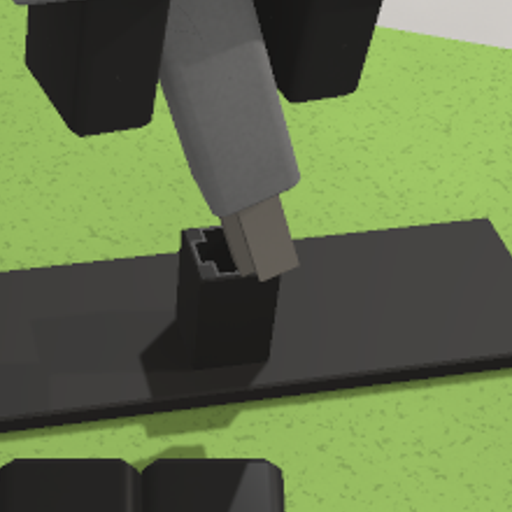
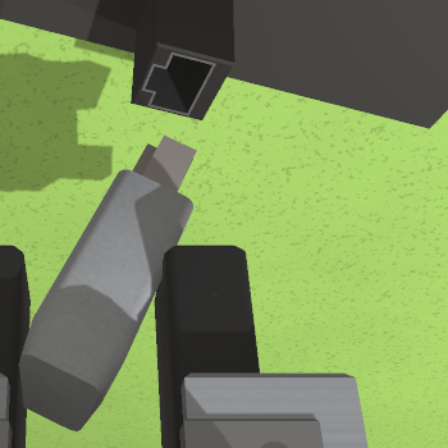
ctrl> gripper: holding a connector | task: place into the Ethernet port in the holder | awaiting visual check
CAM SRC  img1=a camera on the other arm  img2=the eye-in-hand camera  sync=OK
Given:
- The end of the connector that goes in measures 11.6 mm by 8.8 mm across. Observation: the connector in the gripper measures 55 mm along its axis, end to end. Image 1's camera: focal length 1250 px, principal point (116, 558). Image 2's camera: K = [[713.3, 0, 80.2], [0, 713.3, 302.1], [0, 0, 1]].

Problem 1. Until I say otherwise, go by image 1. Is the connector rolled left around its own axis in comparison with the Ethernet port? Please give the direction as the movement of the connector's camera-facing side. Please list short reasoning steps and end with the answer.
Across its tip, its midline runs from (244, 267) to (295, 245)
Matched to the Ethernet port, that would run from (244, 266) to (295, 245)
So it's rolled about 2° right
So: No
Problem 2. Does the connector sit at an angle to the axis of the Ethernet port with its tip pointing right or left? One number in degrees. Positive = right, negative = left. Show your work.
Tip at (269, 256)
30 mm back along its center line: (218, 90)
If it were straight, that would be at (292, 84)
The difference has a component of 73.1 px left
At about 6.99 px/mm, that's 73.1 / 6.99 = 10.5 mm
Its tail end leans asin(10.5 / 30) = 20° that way, so its tip points right
So: 20
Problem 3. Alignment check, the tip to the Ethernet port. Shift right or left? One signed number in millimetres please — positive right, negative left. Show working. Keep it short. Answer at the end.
Tip at (269, 256), Ethernet port at (230, 249)
Gap along the axis ≈ 7.5 mm
Pushed straight in, it lands at (264, 293)
Its miss has a component of 39.3 px right
Scale that way ≈ 5.95 px/mm
Offset = 39.3 / 5.95 = 6.6 mm
So: -6.6
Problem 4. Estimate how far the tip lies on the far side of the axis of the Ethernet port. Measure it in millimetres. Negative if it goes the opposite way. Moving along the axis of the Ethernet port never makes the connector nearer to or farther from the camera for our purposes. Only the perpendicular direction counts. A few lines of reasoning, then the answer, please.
Image 1: tip at (269, 256), Ethernet port at (230, 249)
Image 2: tip at (170, 164), Ethernet port at (180, 85)
Let g be the gap along the axis, d the offset away from image 1's camera, and s the offset to the right in image 1
s ≈ 6.6 mm
In image 1 it looks -0.6 mm out along the axis: 0.8 g + 0.6 d - 0.01 s = -0.6
In image 2 it looks 14.3 mm out along the axis: 0.69 g - 0.57 d + 0.45 s = 14.3
Solving: g = 7.5 mm, d = -10.8 mm
So: -10.8
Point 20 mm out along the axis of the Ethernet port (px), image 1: (240, 146)
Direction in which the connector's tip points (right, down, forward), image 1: [0.33, 0.63, 0.70]
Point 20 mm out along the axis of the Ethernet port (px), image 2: (178, 173)
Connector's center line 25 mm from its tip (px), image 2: (125, 252)
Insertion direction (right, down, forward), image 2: [0.09, -0.87, 0.49]
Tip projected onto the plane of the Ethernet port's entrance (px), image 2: (171, 134)
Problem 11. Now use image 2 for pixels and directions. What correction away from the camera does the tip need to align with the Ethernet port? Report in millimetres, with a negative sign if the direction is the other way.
-12.6
